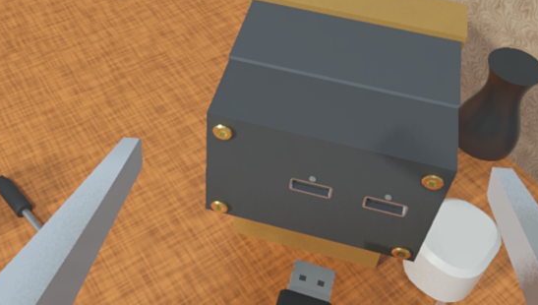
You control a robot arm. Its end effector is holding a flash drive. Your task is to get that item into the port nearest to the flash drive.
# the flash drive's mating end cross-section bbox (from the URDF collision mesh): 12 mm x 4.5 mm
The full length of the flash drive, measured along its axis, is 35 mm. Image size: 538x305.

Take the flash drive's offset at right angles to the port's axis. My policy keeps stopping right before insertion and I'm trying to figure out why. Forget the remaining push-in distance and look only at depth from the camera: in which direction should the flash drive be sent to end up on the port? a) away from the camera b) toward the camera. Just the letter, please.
b
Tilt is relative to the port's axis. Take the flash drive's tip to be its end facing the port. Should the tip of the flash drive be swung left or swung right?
It should be swung left.
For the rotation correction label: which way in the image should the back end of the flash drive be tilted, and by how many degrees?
Right, 3.1°
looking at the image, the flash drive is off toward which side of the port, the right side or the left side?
the right side
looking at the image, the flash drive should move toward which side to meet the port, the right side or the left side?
the left side
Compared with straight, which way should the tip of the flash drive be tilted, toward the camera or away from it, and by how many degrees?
Toward the camera, 5.8°
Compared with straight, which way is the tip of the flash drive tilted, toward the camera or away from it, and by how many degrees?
Away from the camera, 5.8°
